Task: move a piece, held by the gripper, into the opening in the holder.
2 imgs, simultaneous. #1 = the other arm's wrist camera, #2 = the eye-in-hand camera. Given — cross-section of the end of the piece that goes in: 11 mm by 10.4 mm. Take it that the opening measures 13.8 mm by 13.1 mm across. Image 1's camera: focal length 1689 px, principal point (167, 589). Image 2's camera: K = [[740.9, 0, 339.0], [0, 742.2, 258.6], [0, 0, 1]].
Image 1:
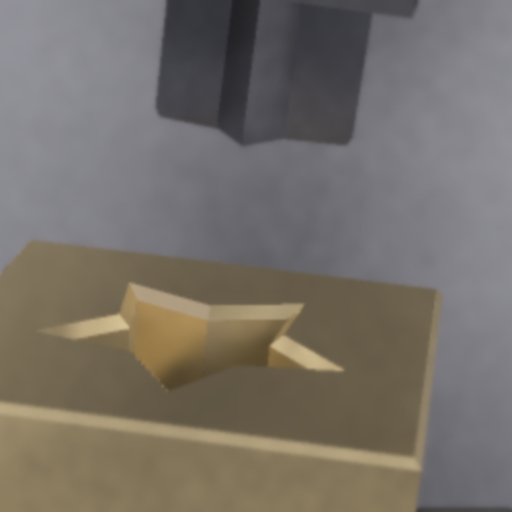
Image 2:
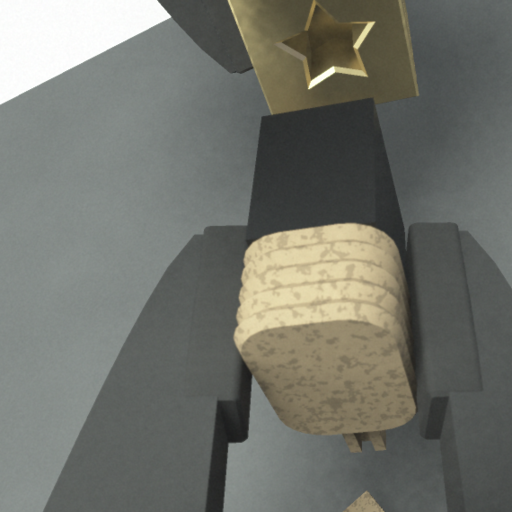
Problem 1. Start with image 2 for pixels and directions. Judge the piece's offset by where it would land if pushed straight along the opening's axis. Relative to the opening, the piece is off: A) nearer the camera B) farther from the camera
B
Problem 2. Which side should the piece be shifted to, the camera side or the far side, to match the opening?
The camera side, 11.1 mm.
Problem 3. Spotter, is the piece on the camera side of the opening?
No
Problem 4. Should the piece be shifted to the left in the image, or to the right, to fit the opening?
It should be shifted to the left.
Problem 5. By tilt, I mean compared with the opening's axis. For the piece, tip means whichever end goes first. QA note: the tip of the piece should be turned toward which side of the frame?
Left
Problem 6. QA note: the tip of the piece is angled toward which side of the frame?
Right
